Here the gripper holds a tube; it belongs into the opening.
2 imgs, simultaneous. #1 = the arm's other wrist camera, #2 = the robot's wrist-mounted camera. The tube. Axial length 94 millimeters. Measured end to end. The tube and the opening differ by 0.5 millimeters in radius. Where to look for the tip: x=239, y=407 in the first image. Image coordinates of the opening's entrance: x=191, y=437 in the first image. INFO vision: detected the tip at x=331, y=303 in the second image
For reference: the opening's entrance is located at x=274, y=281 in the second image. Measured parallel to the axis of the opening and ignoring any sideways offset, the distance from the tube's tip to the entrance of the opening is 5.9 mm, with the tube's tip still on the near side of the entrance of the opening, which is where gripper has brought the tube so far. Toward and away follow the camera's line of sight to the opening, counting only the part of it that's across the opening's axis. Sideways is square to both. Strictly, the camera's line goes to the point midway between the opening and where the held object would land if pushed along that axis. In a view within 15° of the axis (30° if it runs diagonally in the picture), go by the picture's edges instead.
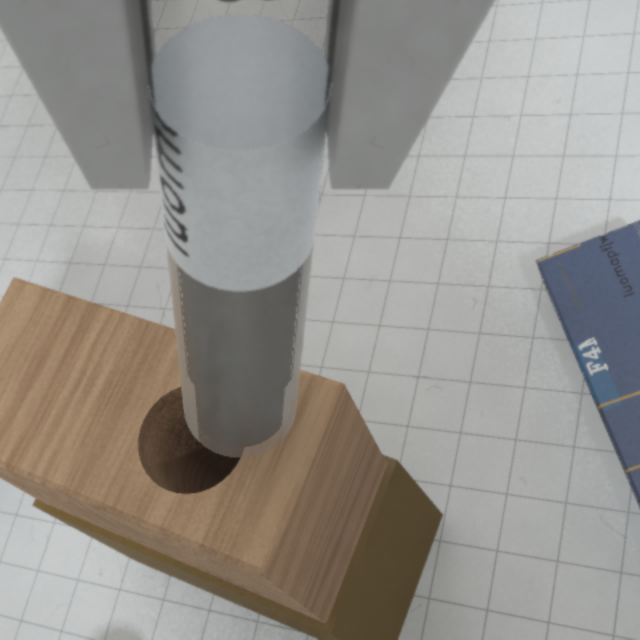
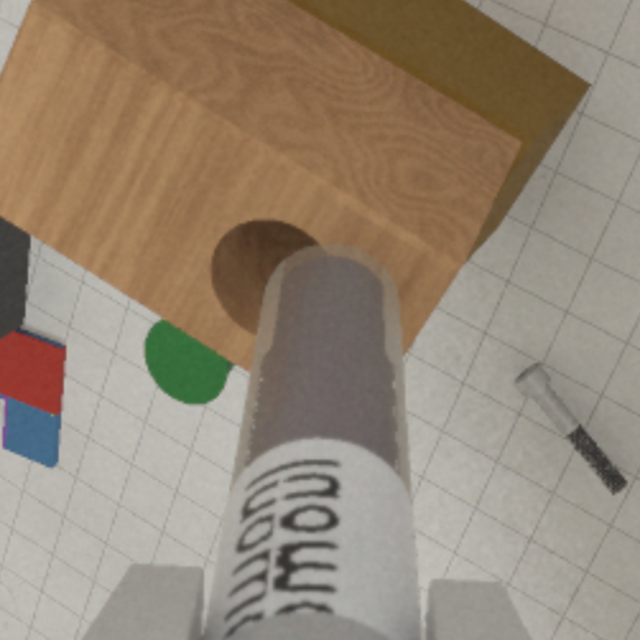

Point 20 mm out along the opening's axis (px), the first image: x=146, y=393
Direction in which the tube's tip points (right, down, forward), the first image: [0.00, 0.53, 0.85]
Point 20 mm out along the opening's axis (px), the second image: x=215, y=359
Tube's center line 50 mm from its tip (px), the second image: x=318, y=544
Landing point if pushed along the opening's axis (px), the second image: x=345, y=282
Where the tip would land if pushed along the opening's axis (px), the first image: x=250, y=420
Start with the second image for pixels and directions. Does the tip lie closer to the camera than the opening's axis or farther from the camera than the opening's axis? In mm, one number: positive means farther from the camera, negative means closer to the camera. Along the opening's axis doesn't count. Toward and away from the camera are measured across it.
-6.1
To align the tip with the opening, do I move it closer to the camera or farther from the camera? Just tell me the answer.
Farther
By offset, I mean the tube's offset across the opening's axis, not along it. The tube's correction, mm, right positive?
-7.4 mm
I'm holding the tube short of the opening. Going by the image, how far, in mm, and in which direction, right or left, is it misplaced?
7.4 mm, right
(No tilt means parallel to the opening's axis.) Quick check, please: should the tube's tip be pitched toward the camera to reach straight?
Yes
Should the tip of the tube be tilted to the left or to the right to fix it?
The tip should be tilted to the right.
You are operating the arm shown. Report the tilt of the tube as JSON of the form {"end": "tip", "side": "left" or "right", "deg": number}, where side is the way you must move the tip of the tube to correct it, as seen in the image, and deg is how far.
{"end": "tip", "side": "right", "deg": 11.3}
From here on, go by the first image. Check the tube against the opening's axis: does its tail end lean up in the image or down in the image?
Up
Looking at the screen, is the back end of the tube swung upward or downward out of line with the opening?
upward
